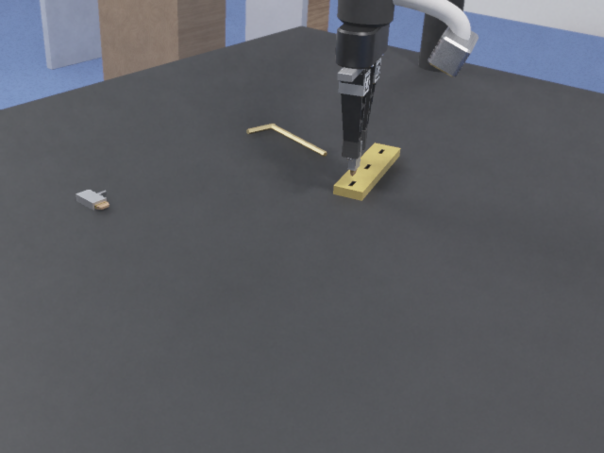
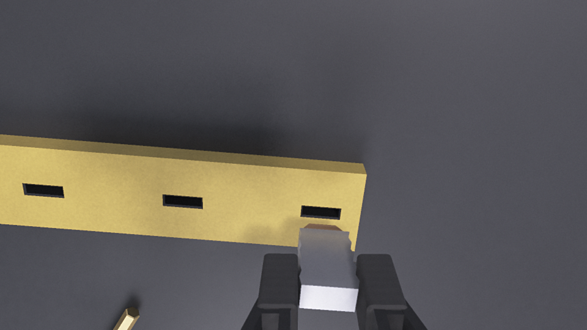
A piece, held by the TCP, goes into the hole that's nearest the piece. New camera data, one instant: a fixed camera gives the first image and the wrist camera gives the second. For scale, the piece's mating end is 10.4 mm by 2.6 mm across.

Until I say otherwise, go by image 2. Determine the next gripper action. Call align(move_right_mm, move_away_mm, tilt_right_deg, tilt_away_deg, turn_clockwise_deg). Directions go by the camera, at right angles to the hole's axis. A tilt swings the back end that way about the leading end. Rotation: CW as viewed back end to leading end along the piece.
align(0.0, 0.1, 0, 0, 0)
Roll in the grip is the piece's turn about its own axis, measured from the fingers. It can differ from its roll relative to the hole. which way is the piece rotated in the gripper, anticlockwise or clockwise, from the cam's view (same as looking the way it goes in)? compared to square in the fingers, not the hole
clockwise
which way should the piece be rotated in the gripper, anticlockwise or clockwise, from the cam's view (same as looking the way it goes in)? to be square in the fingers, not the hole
anticlockwise
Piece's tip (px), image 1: (353, 174)
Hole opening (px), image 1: (352, 183)
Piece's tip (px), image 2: (322, 227)
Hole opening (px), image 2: (320, 212)
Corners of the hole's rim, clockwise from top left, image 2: (302, 206), (339, 209), (338, 218), (302, 215)
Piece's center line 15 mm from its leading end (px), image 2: (324, 259)
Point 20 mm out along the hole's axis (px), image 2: (324, 251)
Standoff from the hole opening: 8.3 mm
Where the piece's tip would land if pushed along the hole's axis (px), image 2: (320, 212)
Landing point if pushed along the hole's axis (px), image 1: (352, 183)
